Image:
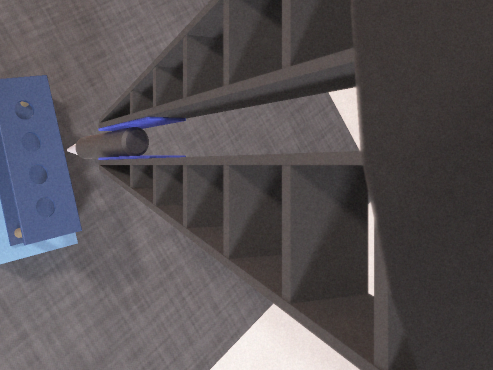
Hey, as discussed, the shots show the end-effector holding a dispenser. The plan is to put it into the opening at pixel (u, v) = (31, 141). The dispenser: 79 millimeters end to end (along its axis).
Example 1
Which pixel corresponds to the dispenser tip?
(68, 150)
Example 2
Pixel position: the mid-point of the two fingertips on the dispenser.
(113, 144)
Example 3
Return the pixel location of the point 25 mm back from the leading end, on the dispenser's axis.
(84, 148)
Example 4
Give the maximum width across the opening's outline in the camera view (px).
20 px
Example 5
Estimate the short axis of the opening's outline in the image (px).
19 px
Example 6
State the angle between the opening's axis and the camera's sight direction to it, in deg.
21°
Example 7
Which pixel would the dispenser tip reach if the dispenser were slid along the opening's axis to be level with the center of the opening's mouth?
(61, 154)
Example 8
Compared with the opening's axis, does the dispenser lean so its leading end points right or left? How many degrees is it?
right, 5°
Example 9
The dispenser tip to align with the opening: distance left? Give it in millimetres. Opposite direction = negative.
15.2
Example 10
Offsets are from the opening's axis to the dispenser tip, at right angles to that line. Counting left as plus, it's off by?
-15.2 mm
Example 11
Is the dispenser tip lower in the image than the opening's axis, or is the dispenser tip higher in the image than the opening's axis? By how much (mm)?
lower, 4.6 mm
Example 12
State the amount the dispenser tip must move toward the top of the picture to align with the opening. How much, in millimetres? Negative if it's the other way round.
4.6
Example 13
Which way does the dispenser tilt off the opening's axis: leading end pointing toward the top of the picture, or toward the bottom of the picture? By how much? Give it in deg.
up, 10°
